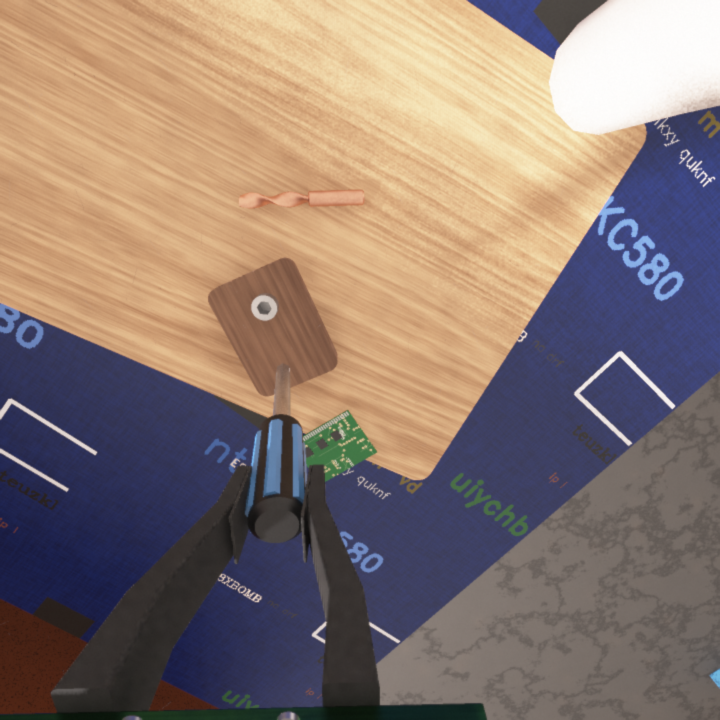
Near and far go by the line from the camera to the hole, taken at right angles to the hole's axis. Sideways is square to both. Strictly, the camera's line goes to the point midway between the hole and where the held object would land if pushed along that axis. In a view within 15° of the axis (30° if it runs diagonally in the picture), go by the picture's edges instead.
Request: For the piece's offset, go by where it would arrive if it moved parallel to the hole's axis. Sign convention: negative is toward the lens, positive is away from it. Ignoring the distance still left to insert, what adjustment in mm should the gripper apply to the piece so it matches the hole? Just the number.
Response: -30.1
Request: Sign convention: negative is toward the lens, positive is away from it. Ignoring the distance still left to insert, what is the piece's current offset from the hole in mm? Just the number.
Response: 30.1
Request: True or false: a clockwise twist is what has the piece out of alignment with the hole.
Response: True
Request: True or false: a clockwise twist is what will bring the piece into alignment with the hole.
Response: False
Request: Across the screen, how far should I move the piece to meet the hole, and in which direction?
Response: 30.8 mm to the left
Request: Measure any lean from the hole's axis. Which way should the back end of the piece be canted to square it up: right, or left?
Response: It should be canted left.
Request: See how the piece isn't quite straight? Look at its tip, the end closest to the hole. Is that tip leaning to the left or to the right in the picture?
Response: Left
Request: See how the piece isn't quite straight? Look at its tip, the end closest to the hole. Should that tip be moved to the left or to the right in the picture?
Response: Right
